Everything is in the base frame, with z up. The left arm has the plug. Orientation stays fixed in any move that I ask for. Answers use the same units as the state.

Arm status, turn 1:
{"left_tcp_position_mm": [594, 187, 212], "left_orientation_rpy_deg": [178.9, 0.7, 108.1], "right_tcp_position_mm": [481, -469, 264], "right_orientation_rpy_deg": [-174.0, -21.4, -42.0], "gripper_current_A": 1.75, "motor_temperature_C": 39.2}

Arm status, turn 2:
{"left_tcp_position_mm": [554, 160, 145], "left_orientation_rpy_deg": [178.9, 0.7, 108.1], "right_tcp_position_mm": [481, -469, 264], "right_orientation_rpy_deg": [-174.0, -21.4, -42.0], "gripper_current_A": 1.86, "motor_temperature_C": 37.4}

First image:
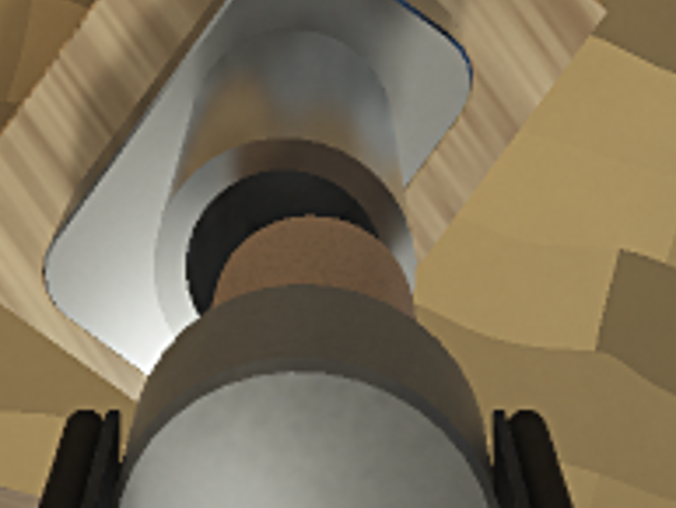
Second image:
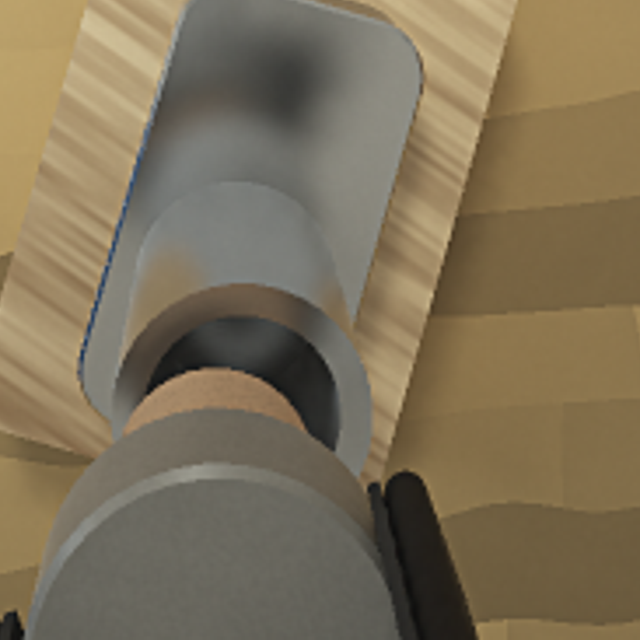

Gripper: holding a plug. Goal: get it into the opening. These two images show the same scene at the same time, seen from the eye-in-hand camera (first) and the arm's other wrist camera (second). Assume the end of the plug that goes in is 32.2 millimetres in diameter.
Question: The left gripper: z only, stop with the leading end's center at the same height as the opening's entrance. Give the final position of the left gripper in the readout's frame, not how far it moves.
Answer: [554, 160, 134]

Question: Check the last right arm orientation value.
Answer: [-174.0, -21.4, -42.0]
